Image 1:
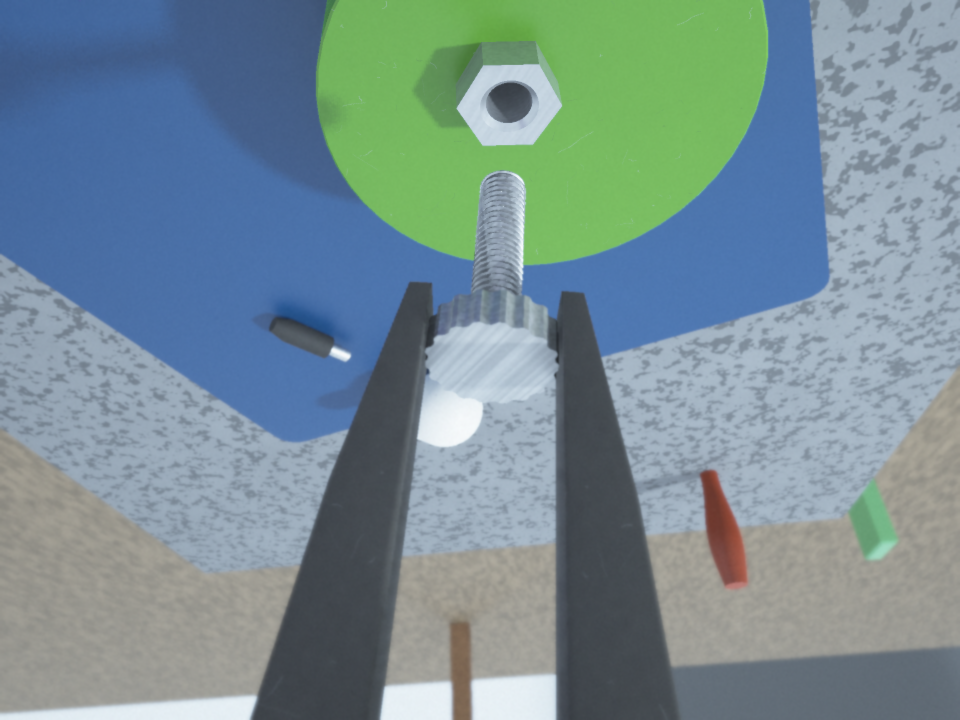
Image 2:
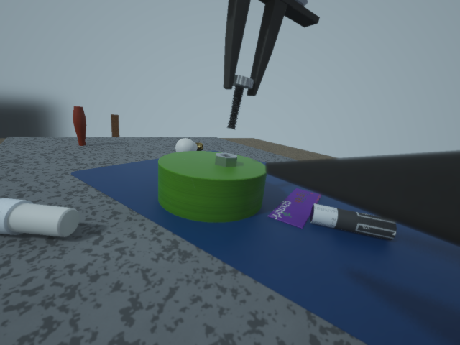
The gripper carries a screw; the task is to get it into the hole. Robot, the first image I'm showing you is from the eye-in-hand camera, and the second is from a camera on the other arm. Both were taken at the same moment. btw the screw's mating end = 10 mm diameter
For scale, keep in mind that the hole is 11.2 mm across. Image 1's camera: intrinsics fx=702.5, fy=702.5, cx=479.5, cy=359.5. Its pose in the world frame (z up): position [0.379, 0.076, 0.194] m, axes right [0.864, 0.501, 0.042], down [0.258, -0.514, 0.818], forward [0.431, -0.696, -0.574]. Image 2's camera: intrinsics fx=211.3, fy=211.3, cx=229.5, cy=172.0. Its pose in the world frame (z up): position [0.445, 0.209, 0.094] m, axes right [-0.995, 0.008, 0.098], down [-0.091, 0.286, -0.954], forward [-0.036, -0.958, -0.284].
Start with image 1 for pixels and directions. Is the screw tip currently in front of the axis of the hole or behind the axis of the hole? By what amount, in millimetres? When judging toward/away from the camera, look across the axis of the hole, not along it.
behind, 0.7 mm
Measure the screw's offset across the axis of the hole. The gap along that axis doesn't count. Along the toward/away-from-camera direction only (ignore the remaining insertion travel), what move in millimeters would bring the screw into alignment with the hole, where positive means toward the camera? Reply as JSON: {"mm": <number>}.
{"mm": 0.7}
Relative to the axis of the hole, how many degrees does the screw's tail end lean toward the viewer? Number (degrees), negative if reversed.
3
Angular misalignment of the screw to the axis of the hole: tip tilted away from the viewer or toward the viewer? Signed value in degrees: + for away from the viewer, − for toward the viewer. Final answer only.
3
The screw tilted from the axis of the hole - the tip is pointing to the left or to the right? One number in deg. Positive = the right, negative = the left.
6
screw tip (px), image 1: [503, 187]
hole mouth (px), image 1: [509, 107]
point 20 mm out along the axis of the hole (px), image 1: [515, 162]
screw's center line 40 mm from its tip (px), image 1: [493, 329]
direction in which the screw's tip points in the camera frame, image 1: [0.06, -0.80, 0.60]
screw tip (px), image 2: [231, 128]
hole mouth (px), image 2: [226, 155]
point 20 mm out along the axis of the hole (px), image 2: [228, 135]
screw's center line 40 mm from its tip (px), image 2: [239, 87]
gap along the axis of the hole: 27.0 mm
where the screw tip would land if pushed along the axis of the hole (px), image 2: [228, 154]
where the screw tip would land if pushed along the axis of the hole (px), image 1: [496, 111]
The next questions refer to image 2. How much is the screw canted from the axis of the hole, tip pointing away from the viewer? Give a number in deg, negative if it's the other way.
-1
